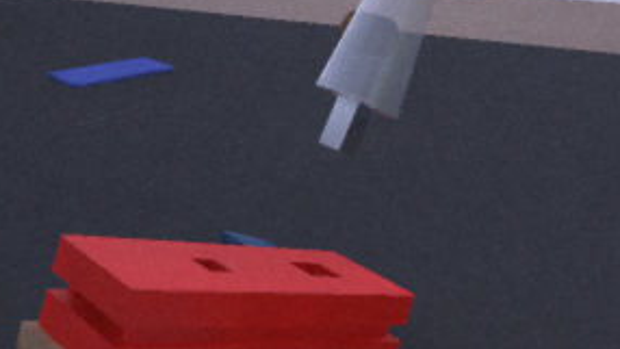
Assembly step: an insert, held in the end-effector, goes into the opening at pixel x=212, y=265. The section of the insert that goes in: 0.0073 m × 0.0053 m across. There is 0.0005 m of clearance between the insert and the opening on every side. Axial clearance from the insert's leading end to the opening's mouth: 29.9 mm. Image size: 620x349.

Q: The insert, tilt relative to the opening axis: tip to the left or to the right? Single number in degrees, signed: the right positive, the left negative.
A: -8
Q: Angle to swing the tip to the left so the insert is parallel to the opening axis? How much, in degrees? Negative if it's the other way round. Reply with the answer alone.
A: -8
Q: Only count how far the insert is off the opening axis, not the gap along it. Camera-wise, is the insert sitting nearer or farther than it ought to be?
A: farther
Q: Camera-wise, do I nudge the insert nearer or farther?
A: nearer
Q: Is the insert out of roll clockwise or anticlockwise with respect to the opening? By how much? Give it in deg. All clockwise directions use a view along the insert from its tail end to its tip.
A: Can't tell exactly from this view: probably between 15 degrees clockwise and 18 degrees anticlockwise. I'd look again from closer, or from another side.
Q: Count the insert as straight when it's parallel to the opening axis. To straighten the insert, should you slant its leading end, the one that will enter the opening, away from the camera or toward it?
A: away
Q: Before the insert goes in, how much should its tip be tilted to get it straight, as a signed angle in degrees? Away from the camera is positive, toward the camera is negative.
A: +6°
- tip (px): (336, 149)
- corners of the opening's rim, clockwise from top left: (190, 257), (214, 259), (234, 272), (210, 271)
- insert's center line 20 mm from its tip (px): (369, 71)
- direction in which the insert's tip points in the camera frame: [-0.39, 0.92, -0.06]
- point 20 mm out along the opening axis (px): (236, 177)
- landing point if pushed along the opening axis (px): (301, 271)
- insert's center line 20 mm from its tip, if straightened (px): (359, 67)
